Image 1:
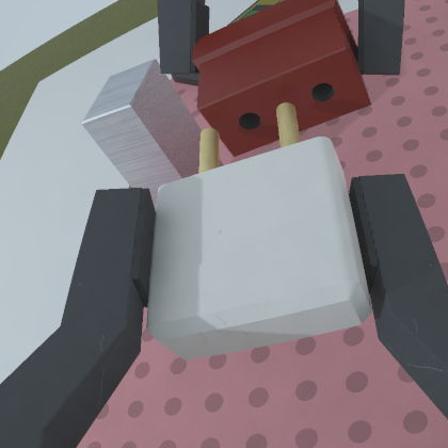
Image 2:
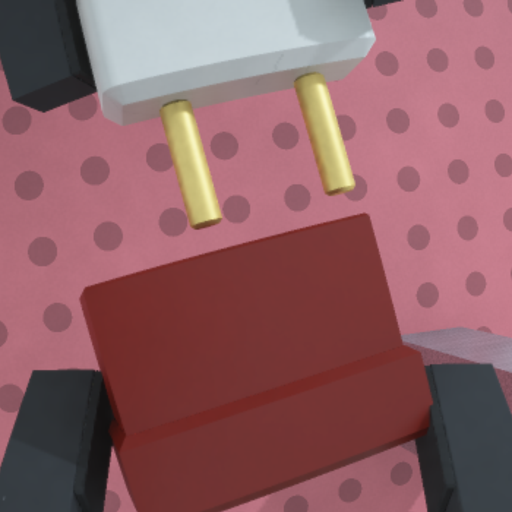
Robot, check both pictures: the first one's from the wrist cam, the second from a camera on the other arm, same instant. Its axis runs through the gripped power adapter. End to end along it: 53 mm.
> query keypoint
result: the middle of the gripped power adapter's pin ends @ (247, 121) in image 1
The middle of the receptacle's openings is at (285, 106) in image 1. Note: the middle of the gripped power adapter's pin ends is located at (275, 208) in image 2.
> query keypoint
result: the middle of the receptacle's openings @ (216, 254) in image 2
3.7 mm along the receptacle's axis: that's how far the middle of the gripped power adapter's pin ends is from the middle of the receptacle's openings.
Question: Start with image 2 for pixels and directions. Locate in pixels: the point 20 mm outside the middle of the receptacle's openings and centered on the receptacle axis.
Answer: (177, 114)
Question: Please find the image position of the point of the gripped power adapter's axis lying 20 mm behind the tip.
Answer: (237, 70)
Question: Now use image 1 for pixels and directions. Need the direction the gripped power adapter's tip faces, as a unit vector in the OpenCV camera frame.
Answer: [-0.06, -0.74, 0.67]
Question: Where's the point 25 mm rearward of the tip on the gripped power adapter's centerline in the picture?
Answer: (251, 204)
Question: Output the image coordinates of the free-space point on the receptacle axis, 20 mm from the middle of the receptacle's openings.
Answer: (294, 167)
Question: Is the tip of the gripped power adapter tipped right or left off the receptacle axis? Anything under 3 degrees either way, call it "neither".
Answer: neither
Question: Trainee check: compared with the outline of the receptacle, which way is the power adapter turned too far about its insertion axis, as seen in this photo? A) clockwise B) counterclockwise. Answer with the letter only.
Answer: A
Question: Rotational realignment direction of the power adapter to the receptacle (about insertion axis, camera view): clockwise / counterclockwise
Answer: counterclockwise
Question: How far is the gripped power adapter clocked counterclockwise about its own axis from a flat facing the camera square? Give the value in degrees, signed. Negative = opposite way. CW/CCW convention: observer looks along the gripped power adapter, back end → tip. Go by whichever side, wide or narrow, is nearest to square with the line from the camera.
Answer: 20
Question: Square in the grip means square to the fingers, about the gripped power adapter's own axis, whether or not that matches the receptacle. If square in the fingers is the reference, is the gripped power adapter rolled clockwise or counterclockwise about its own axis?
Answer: Counterclockwise
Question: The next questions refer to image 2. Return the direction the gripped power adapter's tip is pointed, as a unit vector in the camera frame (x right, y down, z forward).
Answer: [0.26, 0.96, 0.13]
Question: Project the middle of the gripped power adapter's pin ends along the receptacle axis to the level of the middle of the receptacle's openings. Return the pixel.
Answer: (283, 235)
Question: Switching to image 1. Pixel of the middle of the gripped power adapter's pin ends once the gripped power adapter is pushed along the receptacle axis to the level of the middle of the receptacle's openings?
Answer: (246, 110)
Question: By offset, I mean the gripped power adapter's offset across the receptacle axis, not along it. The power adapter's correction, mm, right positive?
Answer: 9 mm
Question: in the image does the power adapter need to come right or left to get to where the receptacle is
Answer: right
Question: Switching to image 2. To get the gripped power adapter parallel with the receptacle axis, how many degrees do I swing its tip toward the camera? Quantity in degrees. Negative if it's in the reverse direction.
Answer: 0
